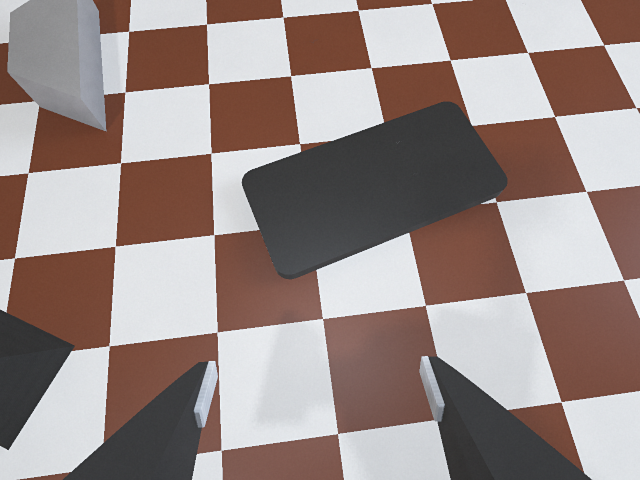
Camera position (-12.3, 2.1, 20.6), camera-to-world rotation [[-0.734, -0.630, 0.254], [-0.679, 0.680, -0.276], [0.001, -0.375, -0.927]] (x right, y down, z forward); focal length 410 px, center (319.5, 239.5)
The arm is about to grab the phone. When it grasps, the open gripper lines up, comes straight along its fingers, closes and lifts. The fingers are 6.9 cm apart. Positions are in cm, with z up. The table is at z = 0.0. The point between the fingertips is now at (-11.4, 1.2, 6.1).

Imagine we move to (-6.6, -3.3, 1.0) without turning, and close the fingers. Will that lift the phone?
No.

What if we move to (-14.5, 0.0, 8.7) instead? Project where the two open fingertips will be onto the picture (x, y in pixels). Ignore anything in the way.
(304, 409) and (559, 402)

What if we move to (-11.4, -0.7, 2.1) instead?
(269, 343) and (424, 340)

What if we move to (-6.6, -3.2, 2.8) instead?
(234, 230) and (380, 227)

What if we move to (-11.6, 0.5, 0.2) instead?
(259, 370) and (403, 366)

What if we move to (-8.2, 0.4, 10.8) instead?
(111, 242) and (379, 236)

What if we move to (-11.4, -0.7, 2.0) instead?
(270, 343) and (424, 340)
